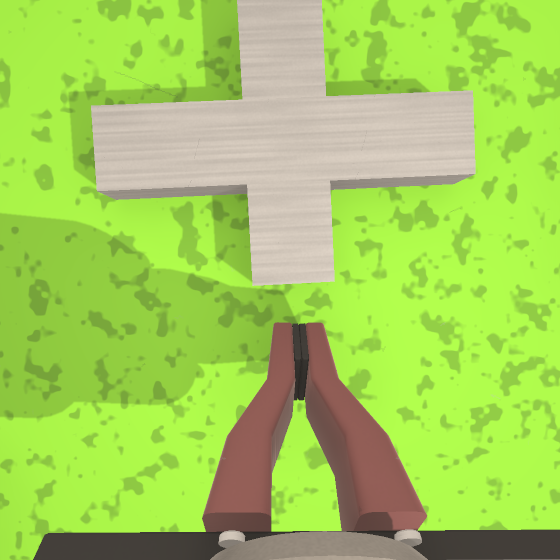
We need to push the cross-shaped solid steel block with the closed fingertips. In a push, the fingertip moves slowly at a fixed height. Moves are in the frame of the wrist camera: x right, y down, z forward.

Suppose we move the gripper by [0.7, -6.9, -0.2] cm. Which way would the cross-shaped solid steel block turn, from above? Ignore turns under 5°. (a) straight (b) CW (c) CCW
c

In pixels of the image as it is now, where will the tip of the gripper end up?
[316, 161]

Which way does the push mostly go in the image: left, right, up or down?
up

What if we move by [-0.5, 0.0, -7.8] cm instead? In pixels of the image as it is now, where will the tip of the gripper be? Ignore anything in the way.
[287, 447]

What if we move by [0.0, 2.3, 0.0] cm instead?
[297, 404]
